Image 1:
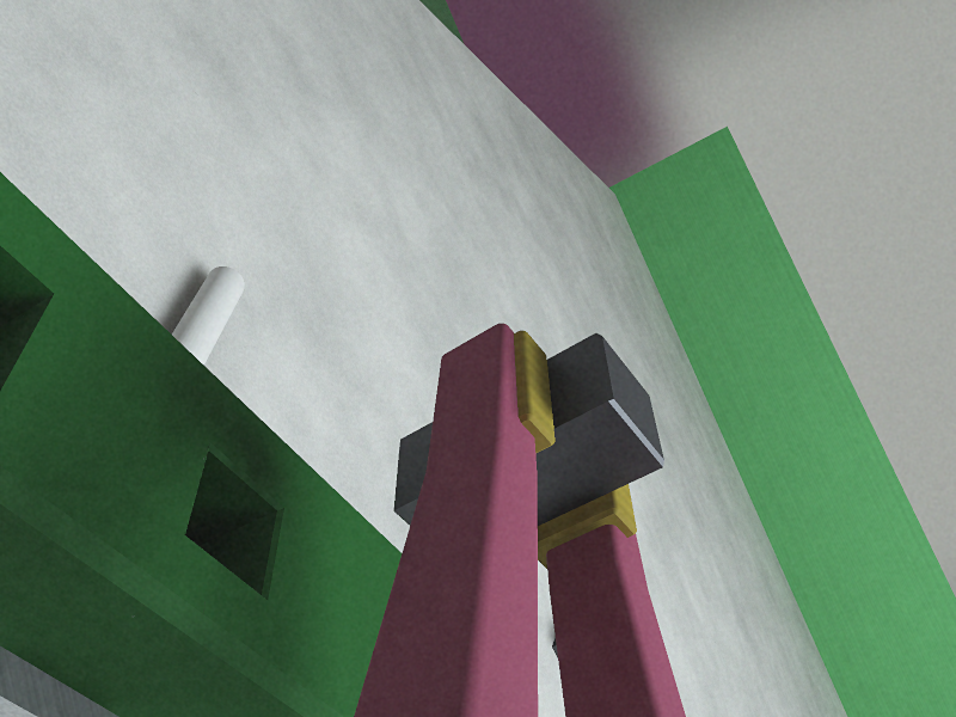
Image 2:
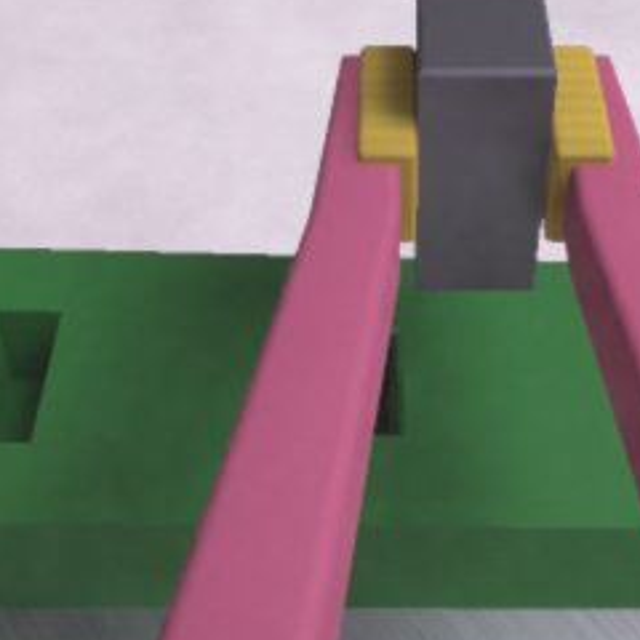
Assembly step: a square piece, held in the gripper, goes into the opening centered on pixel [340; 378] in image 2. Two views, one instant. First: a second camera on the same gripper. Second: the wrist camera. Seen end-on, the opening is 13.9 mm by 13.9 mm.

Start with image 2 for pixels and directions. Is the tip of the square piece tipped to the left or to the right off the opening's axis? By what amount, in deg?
4° right

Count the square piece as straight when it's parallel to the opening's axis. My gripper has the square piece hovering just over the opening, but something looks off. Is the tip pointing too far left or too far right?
Too far right.

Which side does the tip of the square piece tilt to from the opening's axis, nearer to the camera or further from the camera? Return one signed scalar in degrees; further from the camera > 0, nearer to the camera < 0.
1

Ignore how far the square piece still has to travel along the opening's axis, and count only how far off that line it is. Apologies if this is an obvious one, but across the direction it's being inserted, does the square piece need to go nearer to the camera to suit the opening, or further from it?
nearer

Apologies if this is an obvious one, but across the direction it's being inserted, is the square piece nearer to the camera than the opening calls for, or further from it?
further

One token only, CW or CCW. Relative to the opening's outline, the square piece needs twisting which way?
CCW

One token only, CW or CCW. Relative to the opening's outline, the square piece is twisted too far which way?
CW

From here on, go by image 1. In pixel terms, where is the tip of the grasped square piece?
[424, 502]

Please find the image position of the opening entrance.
[238, 520]

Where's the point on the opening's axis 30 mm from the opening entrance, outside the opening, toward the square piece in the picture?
[438, 428]

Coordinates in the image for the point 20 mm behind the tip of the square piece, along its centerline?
[552, 437]

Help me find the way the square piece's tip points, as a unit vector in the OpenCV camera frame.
[-0.81, 0.46, 0.36]

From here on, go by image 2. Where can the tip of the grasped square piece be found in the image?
[471, 248]

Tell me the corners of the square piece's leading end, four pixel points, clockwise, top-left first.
[418, 209], [519, 209], [528, 289], [419, 289]

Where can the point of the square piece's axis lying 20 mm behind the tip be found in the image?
[478, 116]

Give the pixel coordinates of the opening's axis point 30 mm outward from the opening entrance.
[353, 204]

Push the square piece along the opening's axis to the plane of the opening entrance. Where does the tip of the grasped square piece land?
[453, 351]

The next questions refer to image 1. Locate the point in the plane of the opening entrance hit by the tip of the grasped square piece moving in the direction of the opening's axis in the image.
[309, 552]

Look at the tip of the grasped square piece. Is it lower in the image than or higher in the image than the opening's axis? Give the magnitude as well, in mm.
7.6 mm lower

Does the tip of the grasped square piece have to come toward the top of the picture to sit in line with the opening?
yes

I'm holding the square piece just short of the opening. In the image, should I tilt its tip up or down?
Up
